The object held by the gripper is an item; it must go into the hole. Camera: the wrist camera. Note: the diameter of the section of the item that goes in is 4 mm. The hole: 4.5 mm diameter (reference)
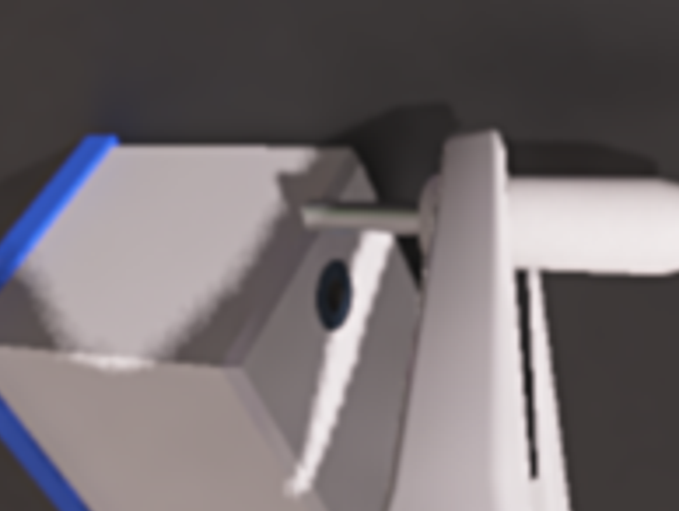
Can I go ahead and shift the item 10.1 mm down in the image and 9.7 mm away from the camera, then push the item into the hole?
Not yet. Tilt the item's rear end 3° toward the camera, pivoting on its tip. Then make that move, and guide it straight in.
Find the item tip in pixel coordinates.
(307, 215)
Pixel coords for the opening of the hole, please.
(335, 295)
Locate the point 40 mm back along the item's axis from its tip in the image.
(613, 224)
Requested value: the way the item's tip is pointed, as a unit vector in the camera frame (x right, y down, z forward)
[-0.92, -0.02, 0.40]
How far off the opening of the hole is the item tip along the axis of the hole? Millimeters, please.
1.3 mm
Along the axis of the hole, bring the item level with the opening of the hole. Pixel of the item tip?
(298, 215)
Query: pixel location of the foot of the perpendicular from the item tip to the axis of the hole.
(343, 296)
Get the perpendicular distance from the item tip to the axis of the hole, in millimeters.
14.0 mm
